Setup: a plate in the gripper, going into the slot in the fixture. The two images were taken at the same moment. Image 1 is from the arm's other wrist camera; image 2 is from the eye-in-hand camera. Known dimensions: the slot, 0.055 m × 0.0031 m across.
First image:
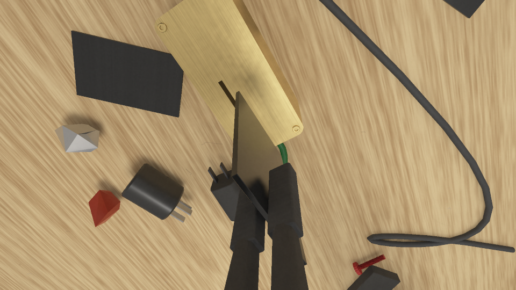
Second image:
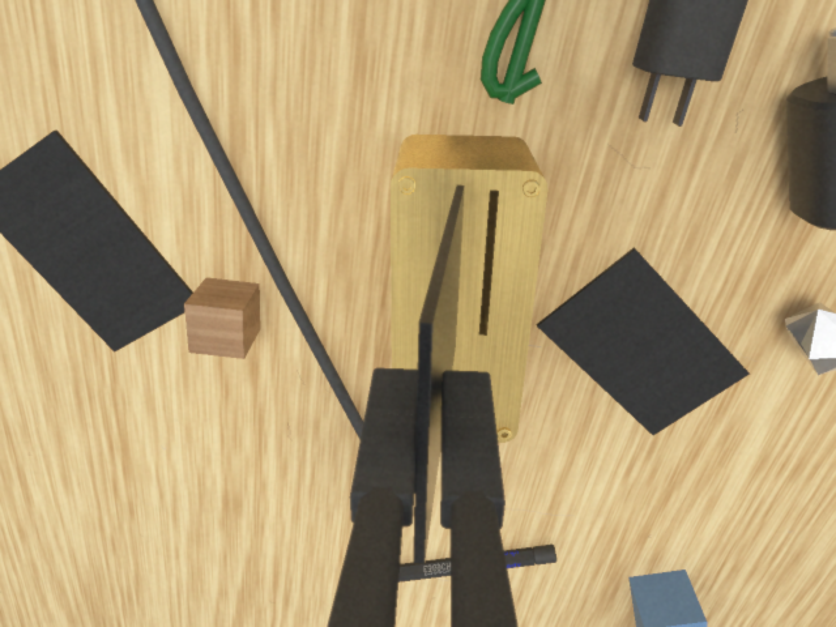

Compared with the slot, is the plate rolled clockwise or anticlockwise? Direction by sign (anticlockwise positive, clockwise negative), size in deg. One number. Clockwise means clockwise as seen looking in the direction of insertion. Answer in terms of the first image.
0
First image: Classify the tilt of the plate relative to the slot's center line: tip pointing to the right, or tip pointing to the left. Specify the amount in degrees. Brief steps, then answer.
Tip at (260, 125)
50 mm back along its center line: (265, 167)
If it were straight, that would be at (255, 168)
The difference has a component of 9.6 px to the right
At about 2.0 px/mm, that's 9.6 / 2.0 = 4.8 mm
Its rear end leans asin(4.8 / 50) = 6° that way, so its tip points to the left
Answer: 6 degrees left
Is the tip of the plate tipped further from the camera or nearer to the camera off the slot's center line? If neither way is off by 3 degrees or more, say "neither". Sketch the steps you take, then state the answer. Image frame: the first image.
Tip at (260, 125)
50 mm back along its center line: (265, 167)
If it were straight, that would be at (255, 168)
The difference has a component of 2.0 px nearer to the camera
At about 1.68 px/mm, that's 2.0 / 1.68 = 1.2 mm
Its rear end leans asin(1.2 / 50) = 1° that way, so its tip points further from the camera
Answer: neither
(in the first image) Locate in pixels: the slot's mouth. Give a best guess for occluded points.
(241, 114)
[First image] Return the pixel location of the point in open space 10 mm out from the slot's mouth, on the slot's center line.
(240, 120)
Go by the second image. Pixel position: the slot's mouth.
(488, 267)
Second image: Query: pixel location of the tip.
(456, 270)
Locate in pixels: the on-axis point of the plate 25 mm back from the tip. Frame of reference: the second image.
(450, 304)
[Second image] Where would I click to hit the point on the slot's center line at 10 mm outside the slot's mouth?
(490, 279)
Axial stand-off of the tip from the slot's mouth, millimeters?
18.5 mm
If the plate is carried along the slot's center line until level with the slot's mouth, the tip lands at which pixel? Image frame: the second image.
(455, 247)
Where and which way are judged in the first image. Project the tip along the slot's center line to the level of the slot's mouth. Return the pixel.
(261, 114)
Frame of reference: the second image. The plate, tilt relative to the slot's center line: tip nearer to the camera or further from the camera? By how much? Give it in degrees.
3 degrees further
